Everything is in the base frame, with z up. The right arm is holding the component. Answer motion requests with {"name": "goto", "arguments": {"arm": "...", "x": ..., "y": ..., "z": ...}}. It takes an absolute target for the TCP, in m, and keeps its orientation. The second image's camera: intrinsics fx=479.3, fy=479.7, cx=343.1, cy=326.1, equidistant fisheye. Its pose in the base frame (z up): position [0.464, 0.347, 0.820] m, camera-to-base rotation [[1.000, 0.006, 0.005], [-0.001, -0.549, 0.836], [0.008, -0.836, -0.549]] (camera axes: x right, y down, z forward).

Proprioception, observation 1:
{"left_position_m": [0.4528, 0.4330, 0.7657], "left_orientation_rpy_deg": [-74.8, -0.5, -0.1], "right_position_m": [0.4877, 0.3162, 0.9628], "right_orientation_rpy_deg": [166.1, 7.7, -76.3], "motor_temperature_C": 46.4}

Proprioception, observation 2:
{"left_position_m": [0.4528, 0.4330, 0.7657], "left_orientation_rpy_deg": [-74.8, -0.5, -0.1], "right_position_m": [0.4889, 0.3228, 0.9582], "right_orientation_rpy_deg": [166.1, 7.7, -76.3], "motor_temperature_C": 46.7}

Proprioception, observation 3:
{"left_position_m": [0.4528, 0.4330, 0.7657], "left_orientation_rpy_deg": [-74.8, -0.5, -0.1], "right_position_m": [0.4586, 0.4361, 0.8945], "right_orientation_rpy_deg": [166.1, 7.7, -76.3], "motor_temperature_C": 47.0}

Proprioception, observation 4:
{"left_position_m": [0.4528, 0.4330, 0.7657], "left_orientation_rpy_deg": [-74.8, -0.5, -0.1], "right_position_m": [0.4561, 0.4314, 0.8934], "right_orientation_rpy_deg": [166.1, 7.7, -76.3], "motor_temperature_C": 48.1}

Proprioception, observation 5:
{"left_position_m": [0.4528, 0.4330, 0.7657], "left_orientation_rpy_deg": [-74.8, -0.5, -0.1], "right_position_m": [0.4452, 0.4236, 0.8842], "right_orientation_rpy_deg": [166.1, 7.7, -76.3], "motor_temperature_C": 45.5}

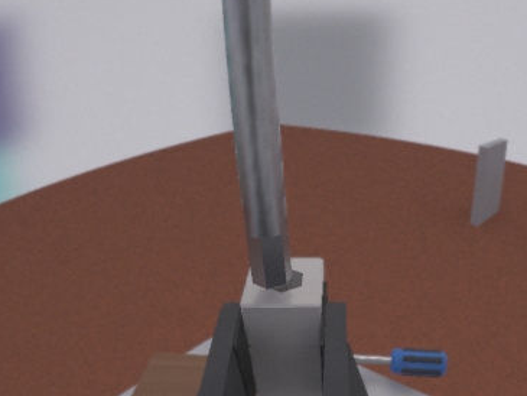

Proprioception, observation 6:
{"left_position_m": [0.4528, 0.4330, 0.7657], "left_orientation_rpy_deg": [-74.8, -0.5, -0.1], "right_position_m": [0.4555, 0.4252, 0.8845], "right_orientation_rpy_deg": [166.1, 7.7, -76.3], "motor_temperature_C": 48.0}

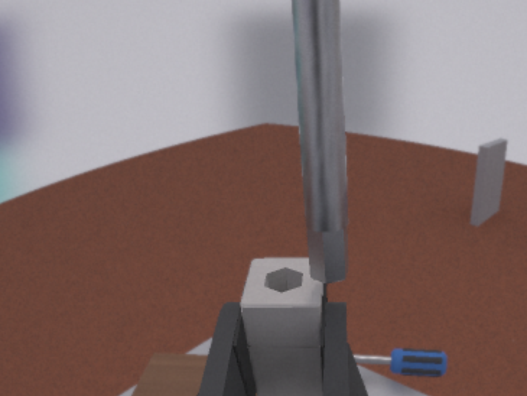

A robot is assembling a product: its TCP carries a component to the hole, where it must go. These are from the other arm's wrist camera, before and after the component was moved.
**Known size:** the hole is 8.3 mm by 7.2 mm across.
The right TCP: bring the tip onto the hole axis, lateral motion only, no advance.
{"name": "goto", "arguments": {"arm": "right", "x": 0.4466, "y": 0.4279, "z": 0.8848}}
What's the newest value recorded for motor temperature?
48.0 C
